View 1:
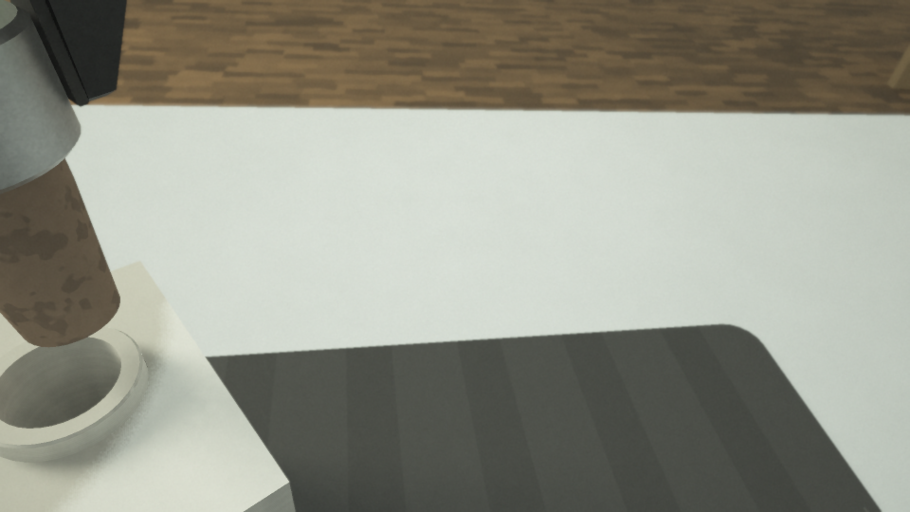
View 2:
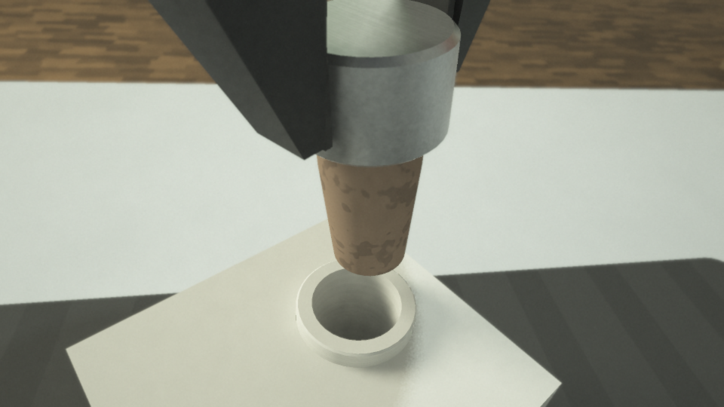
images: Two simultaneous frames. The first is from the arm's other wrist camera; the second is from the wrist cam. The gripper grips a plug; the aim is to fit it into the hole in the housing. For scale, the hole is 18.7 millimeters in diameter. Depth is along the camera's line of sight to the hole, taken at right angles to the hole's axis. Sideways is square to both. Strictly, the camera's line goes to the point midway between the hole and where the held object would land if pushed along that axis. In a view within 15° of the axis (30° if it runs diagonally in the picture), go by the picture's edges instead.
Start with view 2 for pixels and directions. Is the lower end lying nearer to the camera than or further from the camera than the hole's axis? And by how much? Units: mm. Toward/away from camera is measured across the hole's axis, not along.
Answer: 6.8 mm further

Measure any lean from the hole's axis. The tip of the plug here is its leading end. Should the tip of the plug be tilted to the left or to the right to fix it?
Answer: The tip should be tilted to the left.

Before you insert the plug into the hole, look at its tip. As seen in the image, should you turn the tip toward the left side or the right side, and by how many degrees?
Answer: The left side, 5 degrees
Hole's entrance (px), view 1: [58, 379]
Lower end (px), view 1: [71, 312]
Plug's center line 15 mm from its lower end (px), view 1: [28, 241]
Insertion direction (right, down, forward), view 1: [-0.07, 0.76, 0.65]
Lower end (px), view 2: [369, 248]
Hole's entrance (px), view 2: [356, 301]
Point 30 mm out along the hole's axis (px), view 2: [369, 188]
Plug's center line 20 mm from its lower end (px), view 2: [369, 170]
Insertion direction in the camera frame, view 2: [-0.07, 0.76, 0.65]
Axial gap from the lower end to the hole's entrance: 9.0 mm
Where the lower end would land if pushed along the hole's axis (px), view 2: [366, 277]
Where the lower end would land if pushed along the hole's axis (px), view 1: [89, 348]

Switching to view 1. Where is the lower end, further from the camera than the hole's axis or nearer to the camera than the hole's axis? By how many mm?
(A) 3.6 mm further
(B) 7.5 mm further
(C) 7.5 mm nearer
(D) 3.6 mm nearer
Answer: A

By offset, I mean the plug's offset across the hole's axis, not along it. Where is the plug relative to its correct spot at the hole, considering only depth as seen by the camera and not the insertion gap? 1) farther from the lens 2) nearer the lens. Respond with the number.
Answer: 1
